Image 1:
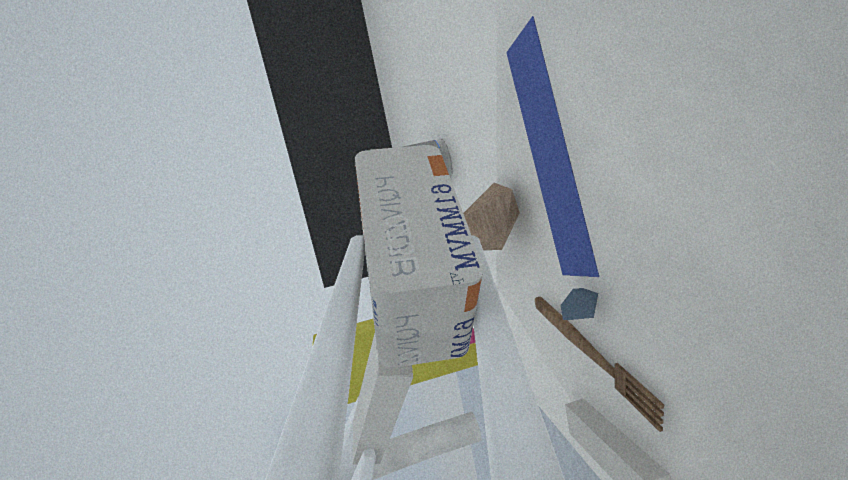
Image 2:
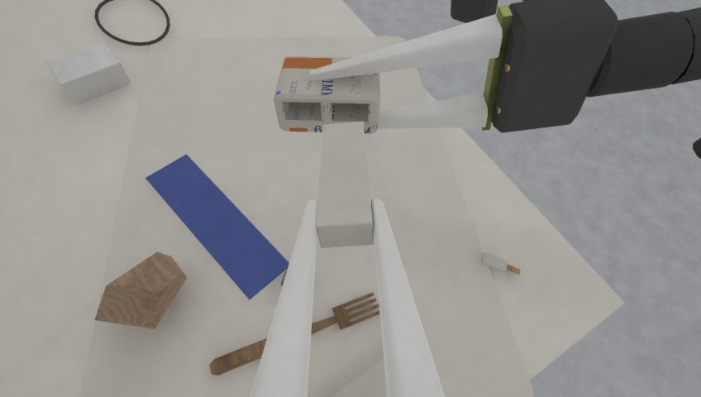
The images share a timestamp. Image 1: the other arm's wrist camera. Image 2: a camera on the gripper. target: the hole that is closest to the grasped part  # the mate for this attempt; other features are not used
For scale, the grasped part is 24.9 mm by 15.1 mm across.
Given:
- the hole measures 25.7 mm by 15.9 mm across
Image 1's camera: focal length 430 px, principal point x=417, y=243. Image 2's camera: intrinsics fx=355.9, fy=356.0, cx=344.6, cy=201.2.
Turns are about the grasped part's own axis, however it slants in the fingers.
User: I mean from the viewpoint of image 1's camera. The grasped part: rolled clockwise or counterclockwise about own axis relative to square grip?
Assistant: Clockwise
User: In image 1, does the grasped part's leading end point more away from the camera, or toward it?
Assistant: Toward
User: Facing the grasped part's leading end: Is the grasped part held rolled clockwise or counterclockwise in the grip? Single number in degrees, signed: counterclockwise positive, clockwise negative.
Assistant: -5
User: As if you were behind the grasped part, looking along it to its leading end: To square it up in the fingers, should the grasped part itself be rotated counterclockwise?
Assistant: No
